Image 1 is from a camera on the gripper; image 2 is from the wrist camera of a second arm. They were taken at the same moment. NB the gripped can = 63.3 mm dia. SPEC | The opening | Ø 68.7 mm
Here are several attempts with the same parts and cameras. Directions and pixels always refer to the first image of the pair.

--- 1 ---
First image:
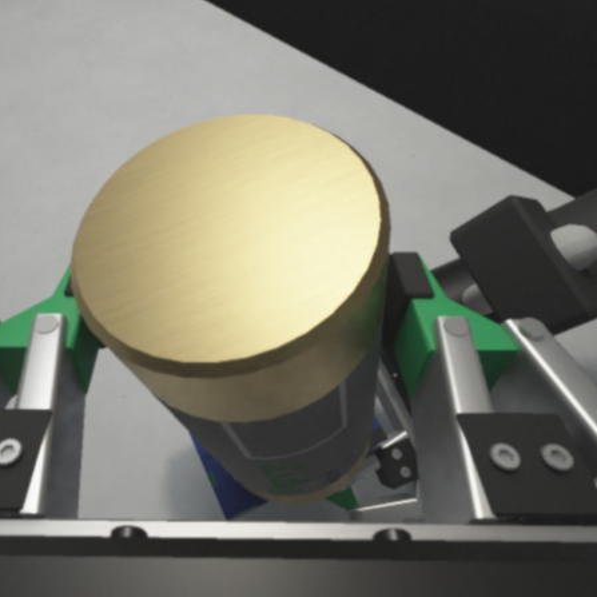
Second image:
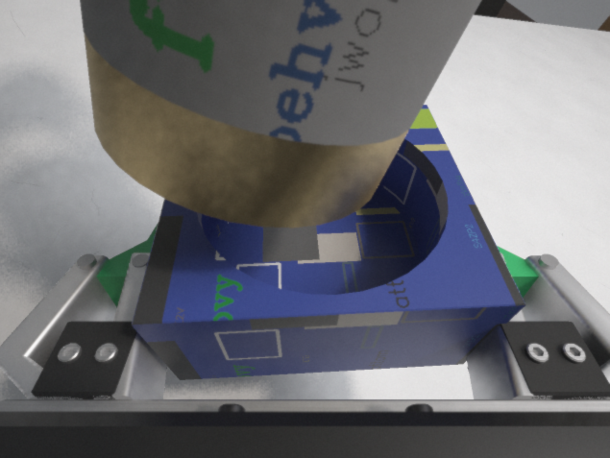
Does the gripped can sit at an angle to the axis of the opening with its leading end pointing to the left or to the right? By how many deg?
Right, 12 degrees

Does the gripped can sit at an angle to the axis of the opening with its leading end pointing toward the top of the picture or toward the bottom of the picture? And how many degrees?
Down, 13 degrees
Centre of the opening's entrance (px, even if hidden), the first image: [263, 387]

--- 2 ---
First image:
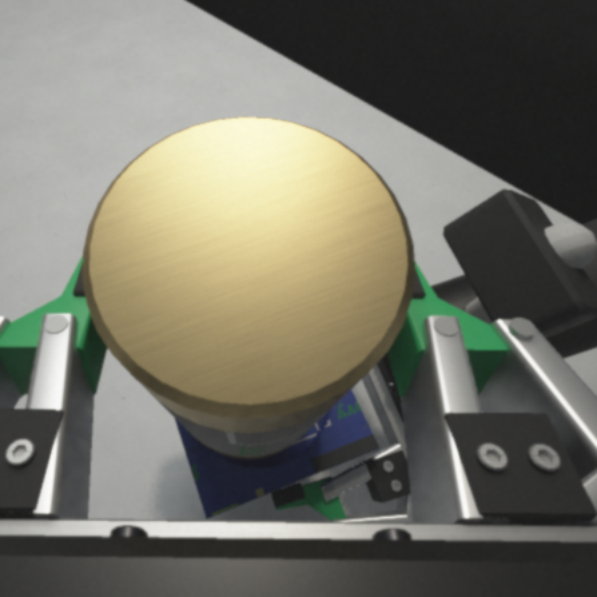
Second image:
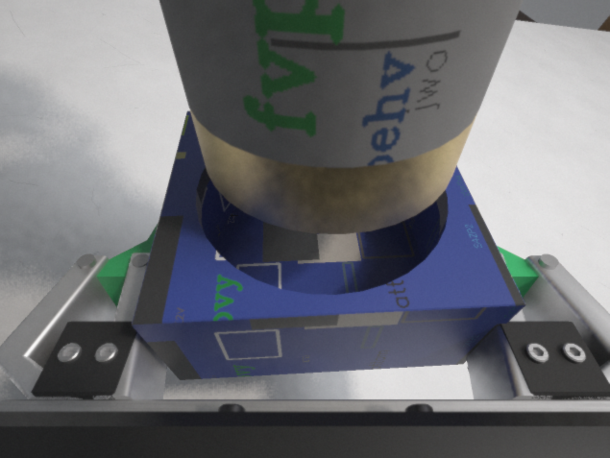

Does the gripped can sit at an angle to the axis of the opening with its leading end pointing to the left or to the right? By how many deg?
Right, 1 degree

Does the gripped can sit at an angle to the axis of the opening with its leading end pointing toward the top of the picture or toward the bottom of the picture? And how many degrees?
Up, 1 degree
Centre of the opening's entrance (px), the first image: [255, 385]

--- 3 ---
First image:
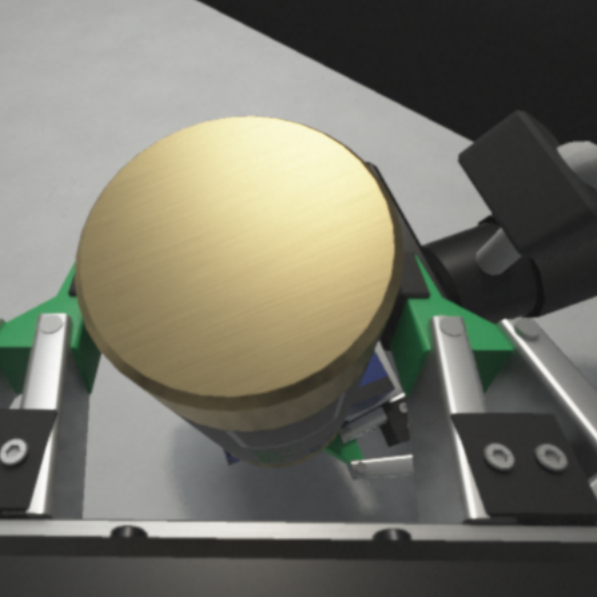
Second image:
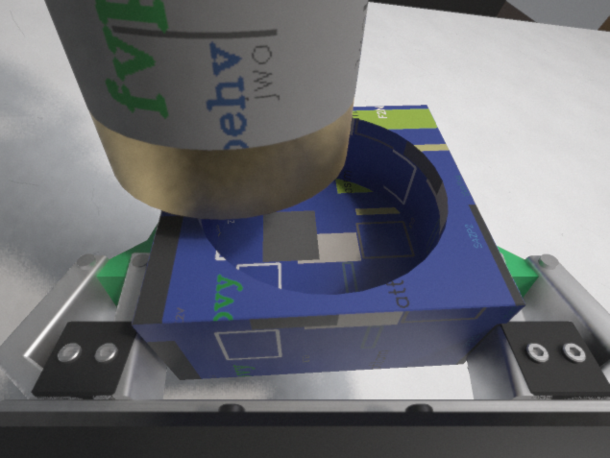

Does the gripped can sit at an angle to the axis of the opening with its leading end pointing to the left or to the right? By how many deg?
Right, 7 degrees

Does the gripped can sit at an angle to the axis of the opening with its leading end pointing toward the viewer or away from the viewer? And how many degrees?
Away, 2 degrees
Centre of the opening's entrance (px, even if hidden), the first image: [272, 331]

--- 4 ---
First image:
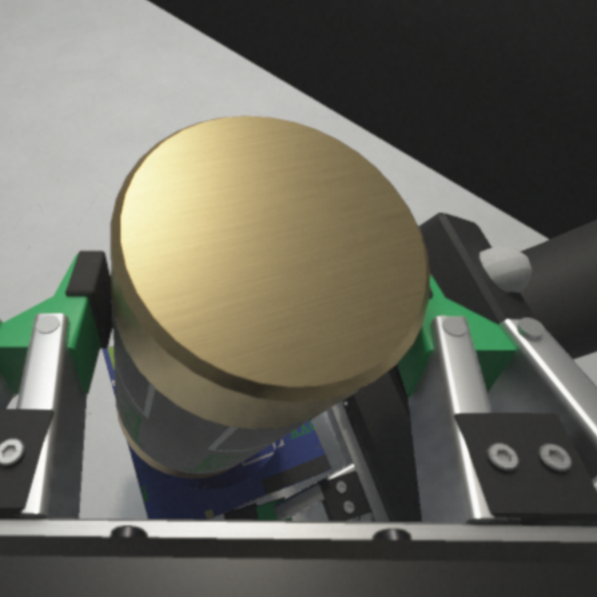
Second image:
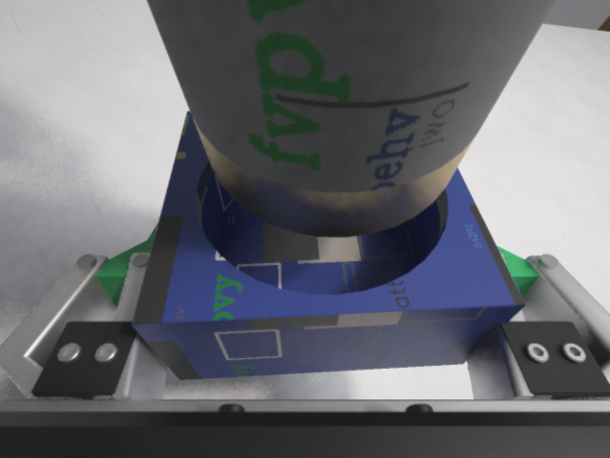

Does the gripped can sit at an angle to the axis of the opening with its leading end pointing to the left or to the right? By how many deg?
Left, 11 degrees

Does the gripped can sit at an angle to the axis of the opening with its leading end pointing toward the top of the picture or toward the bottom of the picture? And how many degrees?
Down, 2 degrees
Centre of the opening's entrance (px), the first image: [209, 404]
